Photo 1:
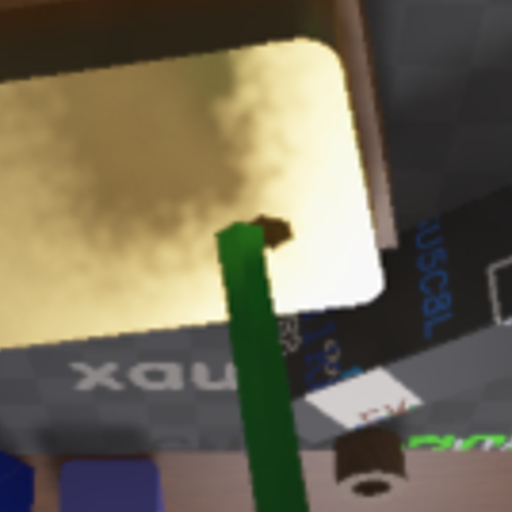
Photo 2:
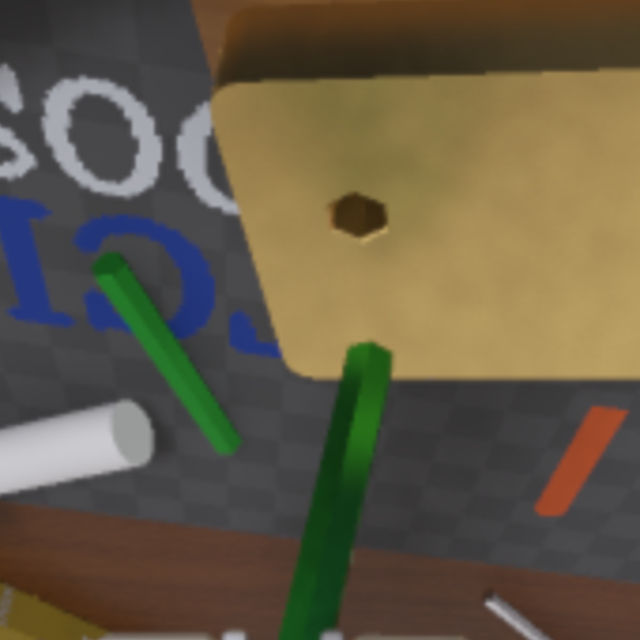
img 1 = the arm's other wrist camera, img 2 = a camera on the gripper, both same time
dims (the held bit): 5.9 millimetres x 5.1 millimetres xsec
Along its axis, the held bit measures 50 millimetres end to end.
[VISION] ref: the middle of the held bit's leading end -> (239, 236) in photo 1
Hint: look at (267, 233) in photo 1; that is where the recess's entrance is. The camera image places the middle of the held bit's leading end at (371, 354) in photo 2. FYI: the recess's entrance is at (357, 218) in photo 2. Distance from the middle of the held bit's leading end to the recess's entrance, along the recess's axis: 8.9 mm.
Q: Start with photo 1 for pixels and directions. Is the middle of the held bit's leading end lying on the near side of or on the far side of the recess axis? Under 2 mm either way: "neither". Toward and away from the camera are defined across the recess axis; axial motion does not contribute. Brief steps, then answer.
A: Photo 1: tip at (239, 236), recess at (267, 233)
Photo 2: tip at (371, 354), recess at (357, 218)
Let g be the gap along the axis, d the offset away from photo 1's camera, and s the offset to the right in photo 1
s ≈ -3.2 mm
In photo 1 it looks 0.2 mm out along the axis: 0.78 g + 0.62 d + 0.01 s = 0.2
In photo 2 it looks 13.9 mm out along the axis: 0.72 g - 0.69 d = 13.9
Solving: g = 8.9 mm, d = -10.8 mm
=> Near side
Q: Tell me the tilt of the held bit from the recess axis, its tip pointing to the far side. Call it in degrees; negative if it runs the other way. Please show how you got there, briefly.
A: If it were straight, the held bit would be seen about 52° from end-on
It's seen about 51° from end-on
Its rear end leans 52 - 51 = 1° to the near side, so its tip points to the far side
=> +1
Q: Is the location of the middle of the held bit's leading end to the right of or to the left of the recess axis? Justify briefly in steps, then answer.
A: Tip at (239, 236), recess at (267, 233)
Gap along the axis ≈ 8.9 mm
Pushed straight in, it lands at (237, 171)
Its miss has a component of 27.8 px left
Scale that way ≈ 8.67 px/mm
Offset = 27.8 / 8.67 = 3.2 mm
=> Left
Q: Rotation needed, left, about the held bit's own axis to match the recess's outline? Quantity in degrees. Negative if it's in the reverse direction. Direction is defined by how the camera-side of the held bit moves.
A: +7
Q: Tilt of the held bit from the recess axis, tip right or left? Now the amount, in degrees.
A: 6° left
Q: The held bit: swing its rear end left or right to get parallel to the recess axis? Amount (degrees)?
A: 6° left
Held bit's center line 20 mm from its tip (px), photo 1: (264, 394)
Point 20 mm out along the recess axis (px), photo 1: (273, 376)
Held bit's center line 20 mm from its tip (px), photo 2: (335, 511)
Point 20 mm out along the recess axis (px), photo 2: (339, 376)
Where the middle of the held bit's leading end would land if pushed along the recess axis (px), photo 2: (378, 291)
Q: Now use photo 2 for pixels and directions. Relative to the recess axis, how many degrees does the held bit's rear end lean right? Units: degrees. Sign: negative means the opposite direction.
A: -6
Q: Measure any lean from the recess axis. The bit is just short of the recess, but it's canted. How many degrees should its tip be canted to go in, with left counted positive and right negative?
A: +6°
